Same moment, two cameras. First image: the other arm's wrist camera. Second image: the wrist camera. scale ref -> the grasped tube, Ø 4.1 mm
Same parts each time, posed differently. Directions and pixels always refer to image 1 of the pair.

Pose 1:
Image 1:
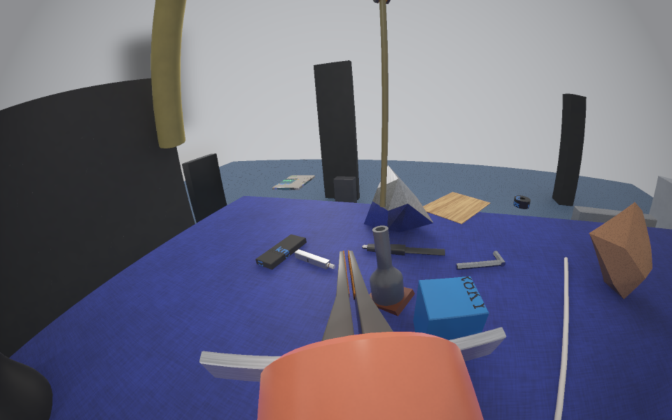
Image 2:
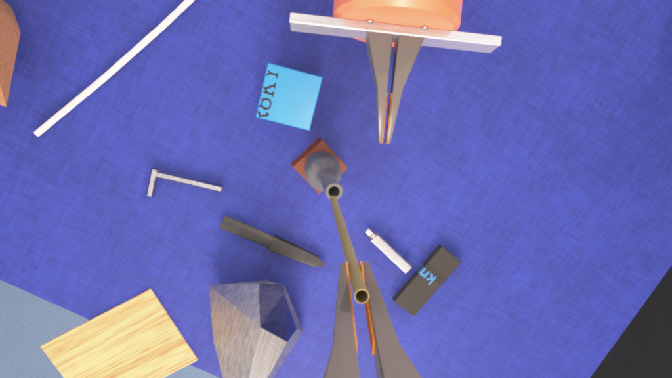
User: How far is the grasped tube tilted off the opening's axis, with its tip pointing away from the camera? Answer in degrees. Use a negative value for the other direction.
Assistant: 7

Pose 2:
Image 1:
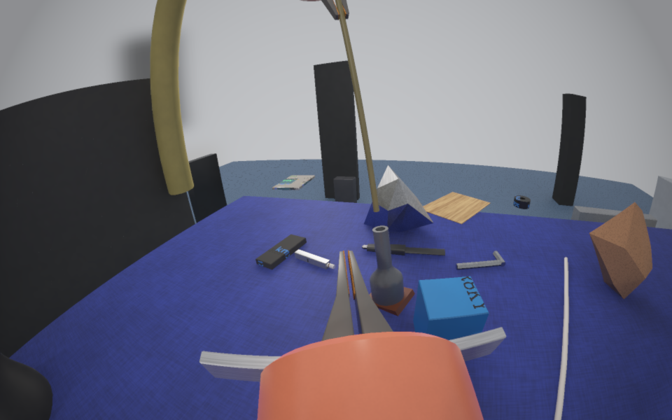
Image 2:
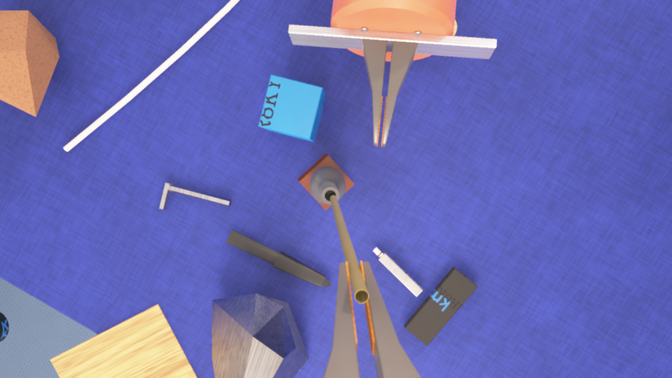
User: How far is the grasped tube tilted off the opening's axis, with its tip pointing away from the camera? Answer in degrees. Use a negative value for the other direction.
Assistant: 0
